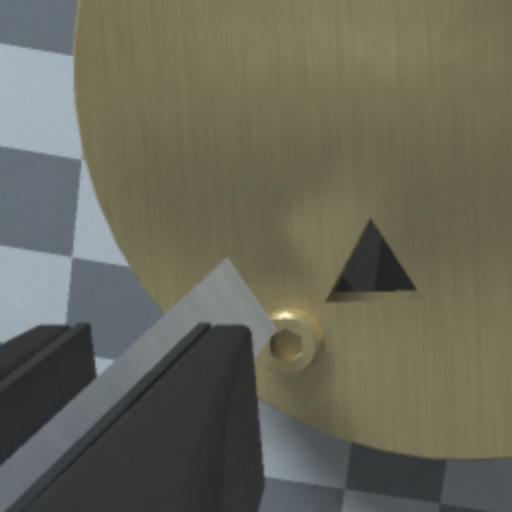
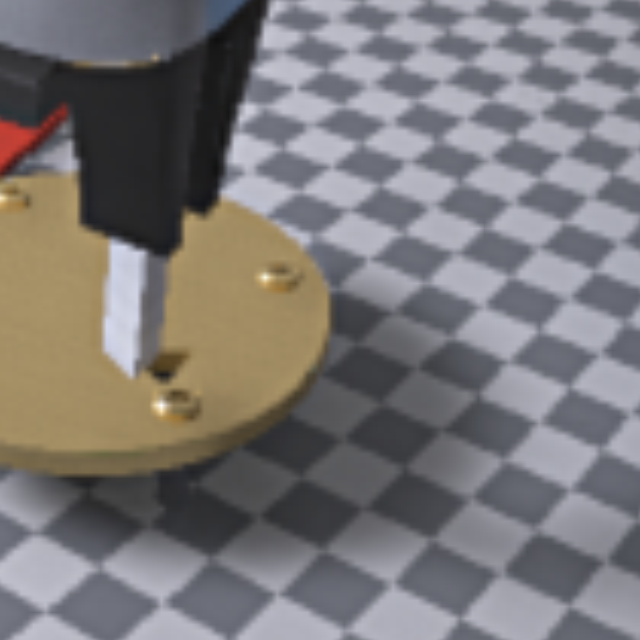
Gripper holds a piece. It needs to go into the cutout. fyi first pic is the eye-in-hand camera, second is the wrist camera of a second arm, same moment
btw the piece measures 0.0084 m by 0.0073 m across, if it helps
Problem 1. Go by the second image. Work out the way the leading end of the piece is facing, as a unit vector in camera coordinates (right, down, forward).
[-0.03, 0.87, 0.48]
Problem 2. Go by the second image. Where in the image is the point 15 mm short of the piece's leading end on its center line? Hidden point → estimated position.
(139, 273)
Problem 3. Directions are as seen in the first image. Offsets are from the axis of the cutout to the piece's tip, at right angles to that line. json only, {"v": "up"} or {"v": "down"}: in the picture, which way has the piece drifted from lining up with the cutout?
{"v": "down"}
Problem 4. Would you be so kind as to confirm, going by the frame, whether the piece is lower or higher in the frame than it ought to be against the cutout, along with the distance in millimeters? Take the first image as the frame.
Lower, 1 mm
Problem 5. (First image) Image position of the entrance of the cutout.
(373, 273)
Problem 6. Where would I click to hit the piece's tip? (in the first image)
(230, 305)
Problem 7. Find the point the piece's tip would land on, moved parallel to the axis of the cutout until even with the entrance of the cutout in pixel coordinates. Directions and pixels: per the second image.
(130, 407)
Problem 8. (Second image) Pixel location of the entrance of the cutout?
(162, 362)
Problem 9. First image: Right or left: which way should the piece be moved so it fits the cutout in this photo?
right
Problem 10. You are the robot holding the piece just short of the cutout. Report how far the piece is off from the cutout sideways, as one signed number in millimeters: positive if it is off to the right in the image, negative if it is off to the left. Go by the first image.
-12 mm
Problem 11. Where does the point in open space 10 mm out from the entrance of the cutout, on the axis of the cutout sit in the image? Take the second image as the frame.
(164, 309)
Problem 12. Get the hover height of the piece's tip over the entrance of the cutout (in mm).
9 mm
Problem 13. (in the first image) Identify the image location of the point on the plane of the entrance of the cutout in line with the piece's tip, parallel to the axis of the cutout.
(258, 282)
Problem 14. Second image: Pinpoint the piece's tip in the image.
(132, 360)
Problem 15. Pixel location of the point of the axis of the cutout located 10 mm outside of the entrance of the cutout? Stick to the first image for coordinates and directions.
(352, 299)
